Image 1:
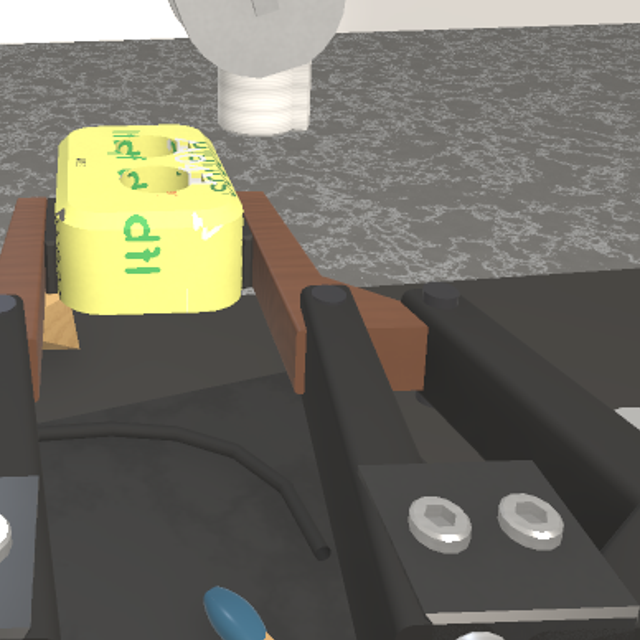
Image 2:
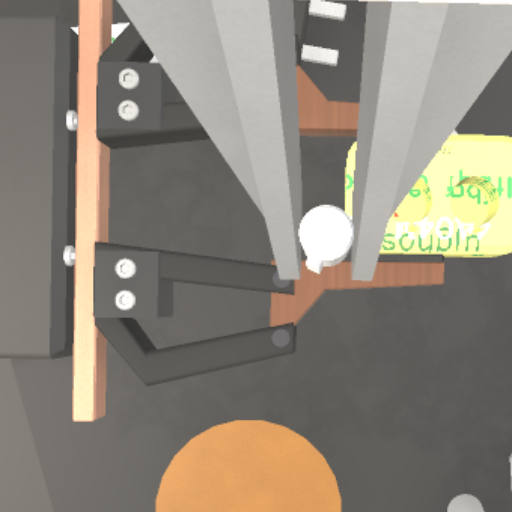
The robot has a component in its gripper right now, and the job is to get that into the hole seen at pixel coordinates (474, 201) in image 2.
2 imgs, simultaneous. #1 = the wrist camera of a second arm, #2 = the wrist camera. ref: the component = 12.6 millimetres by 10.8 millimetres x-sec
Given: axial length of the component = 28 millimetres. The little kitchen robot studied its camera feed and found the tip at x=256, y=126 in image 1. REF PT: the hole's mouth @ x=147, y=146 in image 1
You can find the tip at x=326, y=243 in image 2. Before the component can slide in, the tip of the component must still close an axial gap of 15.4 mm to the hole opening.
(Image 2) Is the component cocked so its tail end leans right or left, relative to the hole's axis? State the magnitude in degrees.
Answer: 0 degrees

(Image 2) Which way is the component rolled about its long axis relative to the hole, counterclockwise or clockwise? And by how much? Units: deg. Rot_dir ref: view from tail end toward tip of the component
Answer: Clockwise, 23 degrees

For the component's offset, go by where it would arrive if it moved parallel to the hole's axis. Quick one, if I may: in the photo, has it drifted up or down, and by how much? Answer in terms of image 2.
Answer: Down, 11.8 mm
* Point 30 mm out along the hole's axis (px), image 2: x=500, y=182
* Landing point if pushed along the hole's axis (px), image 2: x=326, y=247
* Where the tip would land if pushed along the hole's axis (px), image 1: x=254, y=227

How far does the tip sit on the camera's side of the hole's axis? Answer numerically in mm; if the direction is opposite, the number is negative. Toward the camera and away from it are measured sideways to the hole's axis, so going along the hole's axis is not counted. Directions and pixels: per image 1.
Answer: 34.7

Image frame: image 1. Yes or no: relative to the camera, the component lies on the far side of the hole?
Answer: No
